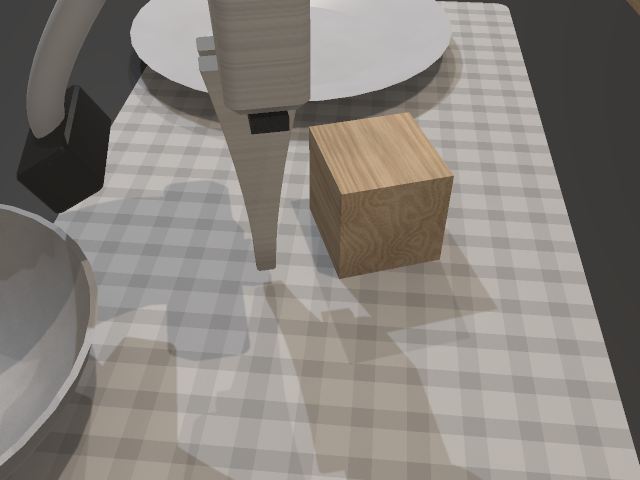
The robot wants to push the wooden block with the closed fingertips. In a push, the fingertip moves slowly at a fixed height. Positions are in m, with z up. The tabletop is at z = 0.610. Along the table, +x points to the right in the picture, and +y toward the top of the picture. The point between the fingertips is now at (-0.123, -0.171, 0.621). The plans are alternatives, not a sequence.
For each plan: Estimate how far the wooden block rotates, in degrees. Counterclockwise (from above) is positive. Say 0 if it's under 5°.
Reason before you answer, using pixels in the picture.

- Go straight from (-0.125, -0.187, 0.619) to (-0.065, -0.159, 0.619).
Center of mass: (374, 193)
Path: (260, 287) to (377, 250)
Looking along the push, its line passes 0.022 m right of the center of mass.
Pushing on the right turns it counterclockwise.
Answer: 27

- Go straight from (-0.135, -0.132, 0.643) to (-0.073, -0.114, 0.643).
Center of mass: (374, 193)
Path: (245, 182) to (360, 163)
Looking along the push, its line passes 0.022 m left of the center of mass.
Pushing on the left turns it clockwise.
Answer: -32

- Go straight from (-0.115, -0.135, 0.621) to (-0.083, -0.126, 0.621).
Center of mass: (374, 193)
Path: (284, 217) to (341, 207)
Looking along the push, its line passes 0.013 m left of the center of mass.
Pushing on the left turns it clockwise.
Answer: -12

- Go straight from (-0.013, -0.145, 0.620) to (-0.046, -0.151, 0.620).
Center of mass: (374, 193)
Path: (472, 231) to (412, 239)
Looking along the push, its line passes 0.020 m left of the center of mass.
Pushing on the left turns it clockwise.
Answer: -17

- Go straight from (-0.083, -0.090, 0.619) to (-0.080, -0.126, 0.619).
Center of mass: (374, 193)
Path: (340, 172) to (347, 210)
Looking along the push, its line passes 0.013 m right of the center of mass.
Pushing on the right turns it counterclockwise.
Answer: 9

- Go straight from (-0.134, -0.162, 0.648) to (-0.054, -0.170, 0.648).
Center of mass: (374, 193)
Path: (240, 210) to (404, 221)
Looking along the push, its line passes 0.034 m right of the center of mass.
Pushing on the right turns it counterclockwise.
Answer: 41
